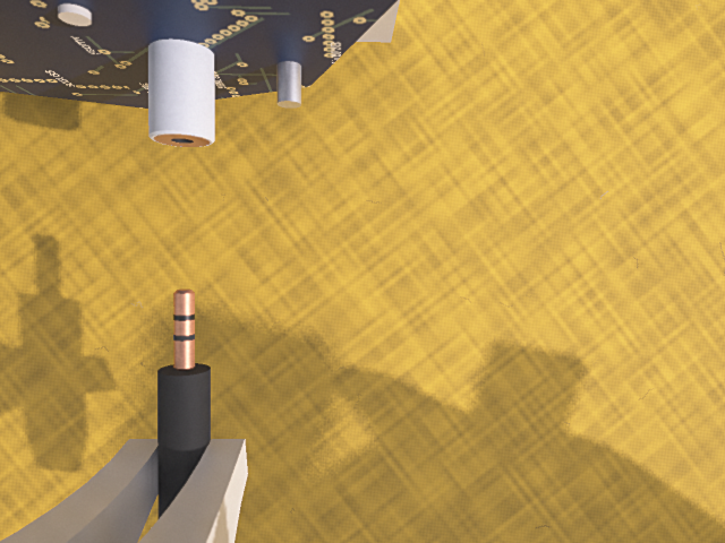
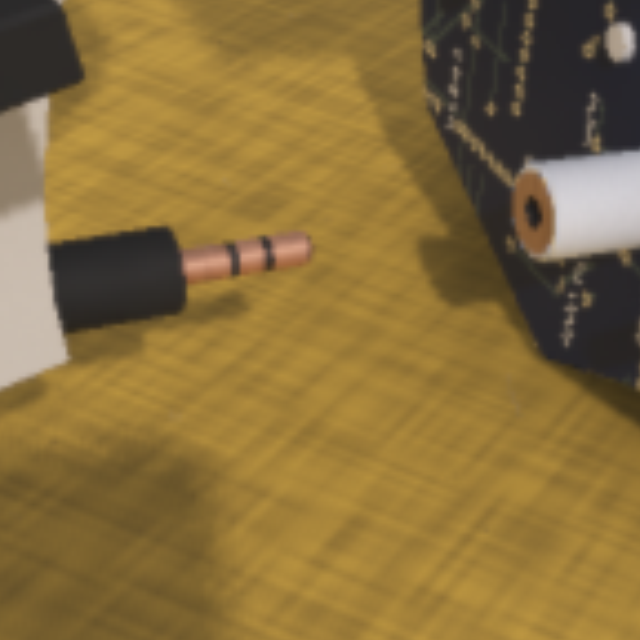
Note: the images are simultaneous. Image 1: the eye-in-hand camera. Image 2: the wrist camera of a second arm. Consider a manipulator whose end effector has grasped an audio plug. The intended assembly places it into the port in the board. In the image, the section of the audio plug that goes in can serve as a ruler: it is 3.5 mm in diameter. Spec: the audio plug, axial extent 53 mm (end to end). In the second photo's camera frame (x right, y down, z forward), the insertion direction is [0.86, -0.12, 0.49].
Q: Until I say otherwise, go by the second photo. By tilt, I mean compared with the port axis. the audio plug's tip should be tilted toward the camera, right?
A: no

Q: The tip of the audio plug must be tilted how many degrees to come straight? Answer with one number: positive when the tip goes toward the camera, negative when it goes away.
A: -2°
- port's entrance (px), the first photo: [182, 140]
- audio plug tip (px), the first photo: [184, 289]
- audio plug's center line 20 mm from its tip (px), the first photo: [184, 402]
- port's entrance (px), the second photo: [533, 212]
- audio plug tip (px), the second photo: [308, 246]
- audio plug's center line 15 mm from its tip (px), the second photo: [162, 271]
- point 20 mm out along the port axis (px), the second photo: [360, 235]
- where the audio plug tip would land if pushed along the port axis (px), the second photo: [533, 216]
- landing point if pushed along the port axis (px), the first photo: [183, 141]

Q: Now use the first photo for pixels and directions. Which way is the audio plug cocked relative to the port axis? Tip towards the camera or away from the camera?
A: towards

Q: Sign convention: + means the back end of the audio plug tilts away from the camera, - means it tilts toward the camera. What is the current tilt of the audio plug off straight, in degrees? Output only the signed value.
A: +3

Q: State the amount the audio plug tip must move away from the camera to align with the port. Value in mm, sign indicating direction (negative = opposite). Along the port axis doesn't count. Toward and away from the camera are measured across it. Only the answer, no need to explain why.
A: -0.4
